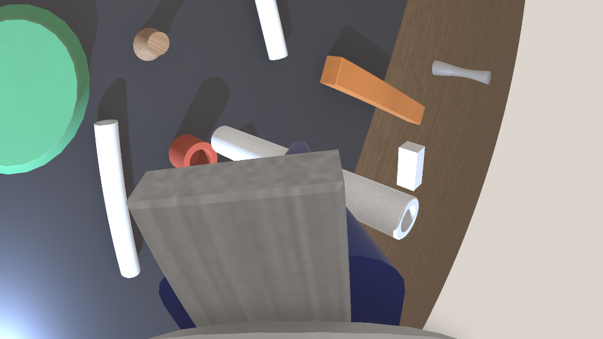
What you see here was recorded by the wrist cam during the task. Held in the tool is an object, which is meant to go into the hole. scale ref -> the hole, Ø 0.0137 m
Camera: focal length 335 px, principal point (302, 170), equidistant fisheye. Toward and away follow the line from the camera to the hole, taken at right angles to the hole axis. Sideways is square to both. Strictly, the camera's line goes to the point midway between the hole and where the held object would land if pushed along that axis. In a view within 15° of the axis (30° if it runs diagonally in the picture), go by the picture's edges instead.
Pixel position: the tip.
(223, 139)
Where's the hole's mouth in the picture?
(200, 161)
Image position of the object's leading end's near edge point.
(212, 133)
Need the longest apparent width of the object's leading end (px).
28 px
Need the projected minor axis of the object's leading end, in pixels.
23 px
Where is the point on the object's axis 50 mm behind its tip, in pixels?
(297, 171)
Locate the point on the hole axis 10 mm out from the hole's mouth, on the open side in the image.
(209, 166)
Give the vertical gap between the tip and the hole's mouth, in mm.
34 mm
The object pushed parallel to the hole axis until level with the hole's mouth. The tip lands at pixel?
(191, 125)
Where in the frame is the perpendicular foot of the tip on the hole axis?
(233, 179)
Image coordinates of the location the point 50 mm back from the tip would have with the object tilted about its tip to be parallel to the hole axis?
(297, 171)
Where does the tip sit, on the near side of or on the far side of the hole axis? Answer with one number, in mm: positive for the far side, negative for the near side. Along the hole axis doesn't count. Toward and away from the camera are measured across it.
-17
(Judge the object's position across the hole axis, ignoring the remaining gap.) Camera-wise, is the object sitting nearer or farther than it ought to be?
nearer
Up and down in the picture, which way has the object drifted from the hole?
Up
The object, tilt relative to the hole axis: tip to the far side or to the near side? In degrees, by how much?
0.0°
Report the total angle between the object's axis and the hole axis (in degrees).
0.0°
